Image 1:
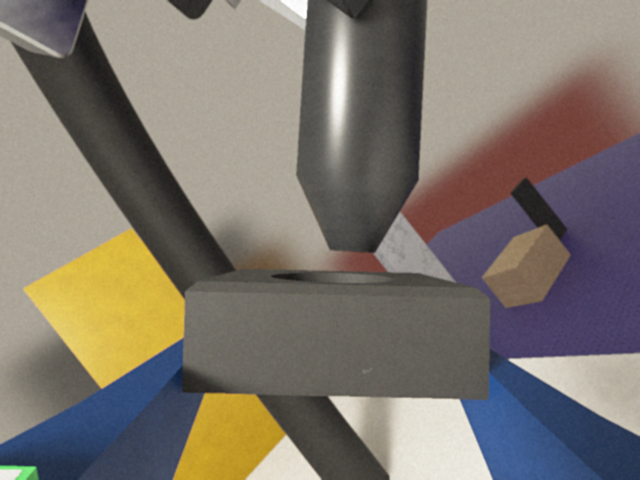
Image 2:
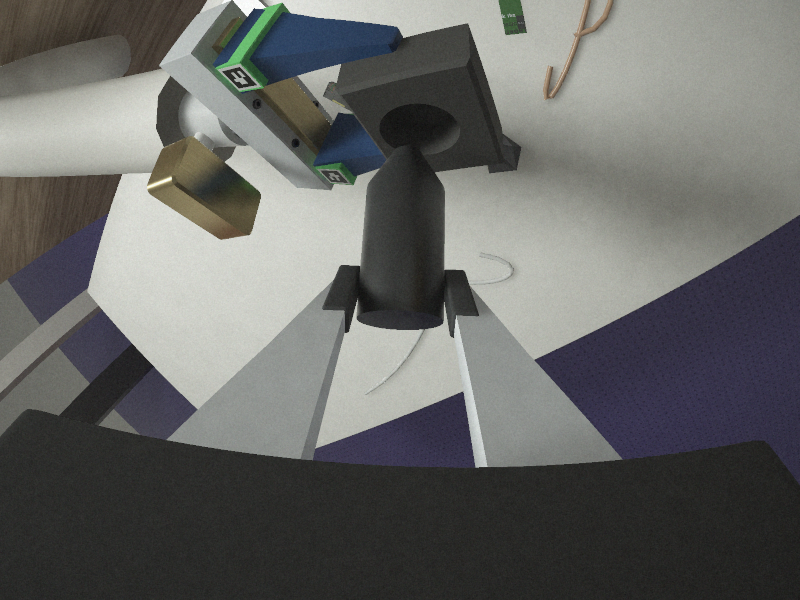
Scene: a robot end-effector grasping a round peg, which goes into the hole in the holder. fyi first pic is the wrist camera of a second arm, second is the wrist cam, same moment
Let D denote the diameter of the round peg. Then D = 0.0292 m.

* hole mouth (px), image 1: x=332, y=277
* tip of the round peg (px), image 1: x=352, y=251
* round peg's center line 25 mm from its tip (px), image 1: x=358, y=148
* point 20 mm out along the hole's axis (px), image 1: x=333, y=199
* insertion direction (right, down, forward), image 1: [-0.02, 1.00, -0.02]
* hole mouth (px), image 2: x=419, y=131
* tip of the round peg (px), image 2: x=407, y=153
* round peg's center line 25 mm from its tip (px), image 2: x=405, y=208
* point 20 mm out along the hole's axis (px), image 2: x=416, y=172
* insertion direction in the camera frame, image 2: [0.07, -0.95, 0.30]
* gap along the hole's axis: 6.7 mm
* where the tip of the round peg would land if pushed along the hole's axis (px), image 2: x=408, y=140
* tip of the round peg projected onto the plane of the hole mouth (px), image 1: x=351, y=279
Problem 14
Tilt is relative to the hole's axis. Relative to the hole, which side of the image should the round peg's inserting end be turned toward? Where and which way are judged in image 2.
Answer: Right
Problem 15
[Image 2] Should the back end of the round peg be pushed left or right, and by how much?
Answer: Left, 2°
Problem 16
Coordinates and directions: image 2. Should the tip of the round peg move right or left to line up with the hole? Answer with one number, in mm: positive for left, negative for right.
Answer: -4.1
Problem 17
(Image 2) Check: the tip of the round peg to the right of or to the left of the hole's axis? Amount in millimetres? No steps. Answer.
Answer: 4.1 mm left
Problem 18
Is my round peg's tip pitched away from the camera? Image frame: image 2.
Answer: No.
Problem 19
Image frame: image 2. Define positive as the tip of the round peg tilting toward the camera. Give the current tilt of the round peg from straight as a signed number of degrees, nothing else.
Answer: 2
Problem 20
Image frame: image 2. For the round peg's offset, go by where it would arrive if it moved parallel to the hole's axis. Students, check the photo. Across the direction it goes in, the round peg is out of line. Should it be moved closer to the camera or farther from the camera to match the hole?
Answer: Closer
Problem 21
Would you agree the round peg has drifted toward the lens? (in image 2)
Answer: No
